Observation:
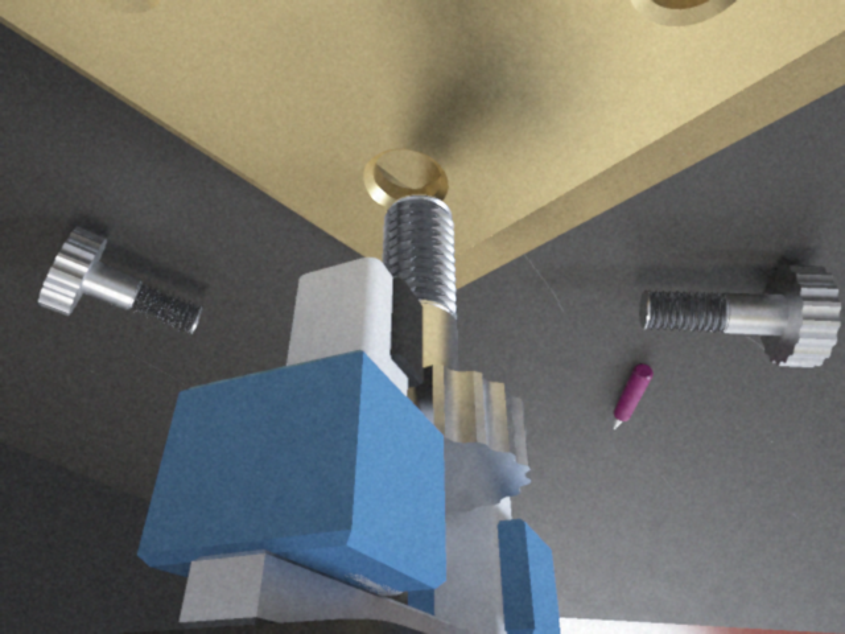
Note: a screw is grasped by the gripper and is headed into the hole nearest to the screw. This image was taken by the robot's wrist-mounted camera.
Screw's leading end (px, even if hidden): (418, 218)
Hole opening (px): (405, 182)
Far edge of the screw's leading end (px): (414, 239)
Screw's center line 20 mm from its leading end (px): (418, 287)
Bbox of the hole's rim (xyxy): [371, 155, 440, 207]
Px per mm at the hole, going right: 4.1
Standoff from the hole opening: 13.1 mm
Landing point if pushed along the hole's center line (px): (425, 178)
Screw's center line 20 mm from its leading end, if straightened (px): (406, 287)

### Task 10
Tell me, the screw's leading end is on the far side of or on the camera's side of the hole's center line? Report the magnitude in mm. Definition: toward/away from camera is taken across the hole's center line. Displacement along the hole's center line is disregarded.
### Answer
2.7 mm to the camera's side

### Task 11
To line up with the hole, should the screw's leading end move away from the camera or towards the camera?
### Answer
Away

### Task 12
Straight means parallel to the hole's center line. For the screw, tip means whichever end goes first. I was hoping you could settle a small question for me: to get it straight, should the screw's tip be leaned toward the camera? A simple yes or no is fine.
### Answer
Yes

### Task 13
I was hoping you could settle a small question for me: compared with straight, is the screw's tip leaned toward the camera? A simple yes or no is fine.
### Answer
No
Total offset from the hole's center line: 5.3 mm
